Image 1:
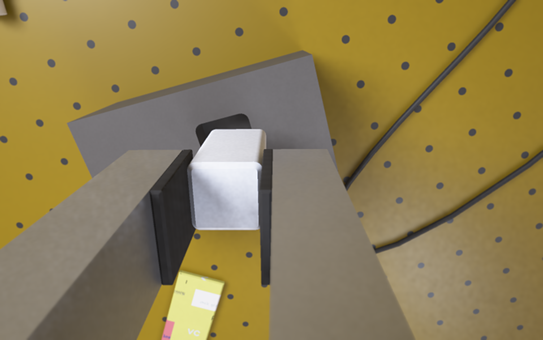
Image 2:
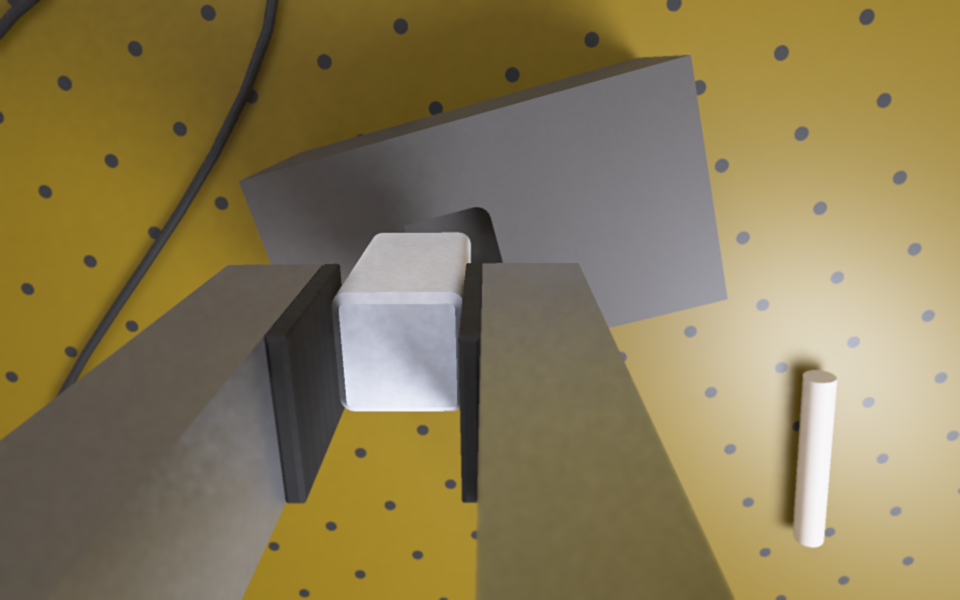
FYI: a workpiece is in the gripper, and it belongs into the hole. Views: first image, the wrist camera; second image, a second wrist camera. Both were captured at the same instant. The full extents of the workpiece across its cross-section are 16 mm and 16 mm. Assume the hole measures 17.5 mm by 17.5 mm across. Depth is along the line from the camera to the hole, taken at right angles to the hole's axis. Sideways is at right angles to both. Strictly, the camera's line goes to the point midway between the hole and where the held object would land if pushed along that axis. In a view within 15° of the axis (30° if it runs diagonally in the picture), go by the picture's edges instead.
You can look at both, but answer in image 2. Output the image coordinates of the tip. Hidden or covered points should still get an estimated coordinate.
(423, 278)
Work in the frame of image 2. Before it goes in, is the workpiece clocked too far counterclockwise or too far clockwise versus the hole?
clockwise
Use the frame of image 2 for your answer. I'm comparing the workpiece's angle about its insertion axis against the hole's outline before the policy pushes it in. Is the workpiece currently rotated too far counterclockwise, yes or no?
No.
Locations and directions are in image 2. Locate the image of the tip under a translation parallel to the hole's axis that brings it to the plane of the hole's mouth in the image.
(428, 261)
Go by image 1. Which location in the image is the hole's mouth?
(228, 145)
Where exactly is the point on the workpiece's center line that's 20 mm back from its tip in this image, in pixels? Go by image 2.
(409, 322)
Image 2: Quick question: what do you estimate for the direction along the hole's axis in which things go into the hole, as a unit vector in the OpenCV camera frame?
[0.01, -0.34, 0.94]
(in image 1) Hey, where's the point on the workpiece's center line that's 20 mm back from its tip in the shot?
(231, 179)
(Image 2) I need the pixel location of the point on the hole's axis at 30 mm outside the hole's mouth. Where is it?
(442, 323)
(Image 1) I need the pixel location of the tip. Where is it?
(239, 155)
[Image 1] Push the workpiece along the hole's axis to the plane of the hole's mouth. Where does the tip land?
(242, 145)
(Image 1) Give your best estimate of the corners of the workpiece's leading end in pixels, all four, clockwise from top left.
(214, 132), (262, 132), (263, 176), (217, 177)
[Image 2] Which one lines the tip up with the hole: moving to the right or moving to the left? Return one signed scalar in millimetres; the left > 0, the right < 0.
-4.4
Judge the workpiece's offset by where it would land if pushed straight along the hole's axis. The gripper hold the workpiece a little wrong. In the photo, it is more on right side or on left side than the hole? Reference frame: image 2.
Left side
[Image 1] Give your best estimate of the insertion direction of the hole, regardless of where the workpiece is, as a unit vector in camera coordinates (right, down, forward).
[0.01, -0.34, 0.94]
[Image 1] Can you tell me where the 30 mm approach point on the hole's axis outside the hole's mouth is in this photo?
(213, 178)
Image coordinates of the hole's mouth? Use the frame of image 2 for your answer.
(452, 262)
